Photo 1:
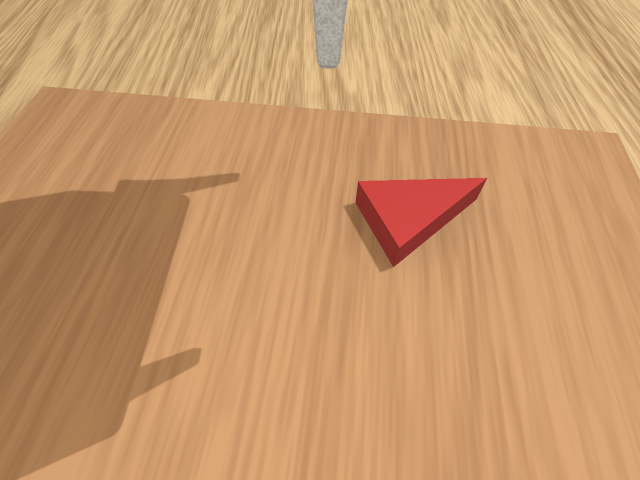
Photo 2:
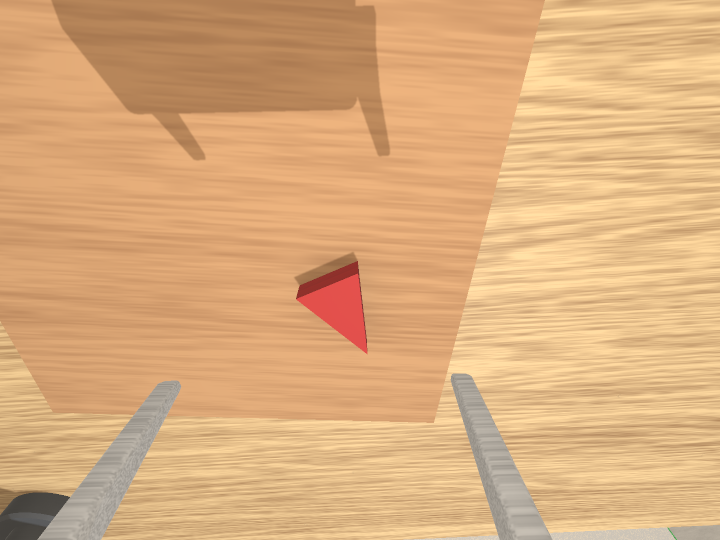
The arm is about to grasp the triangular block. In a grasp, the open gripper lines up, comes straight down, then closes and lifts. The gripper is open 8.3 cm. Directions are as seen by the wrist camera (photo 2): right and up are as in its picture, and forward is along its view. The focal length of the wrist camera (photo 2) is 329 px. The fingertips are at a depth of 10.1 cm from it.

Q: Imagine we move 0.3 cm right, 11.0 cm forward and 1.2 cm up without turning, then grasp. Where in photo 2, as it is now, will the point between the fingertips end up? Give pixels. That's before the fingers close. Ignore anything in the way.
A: (343, 303)

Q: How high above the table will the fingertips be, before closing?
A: 0.7 cm

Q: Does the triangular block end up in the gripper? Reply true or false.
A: true

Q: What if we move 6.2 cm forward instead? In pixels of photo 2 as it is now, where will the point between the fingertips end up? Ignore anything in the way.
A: (332, 338)

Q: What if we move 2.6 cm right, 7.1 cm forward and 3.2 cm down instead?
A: (383, 395)
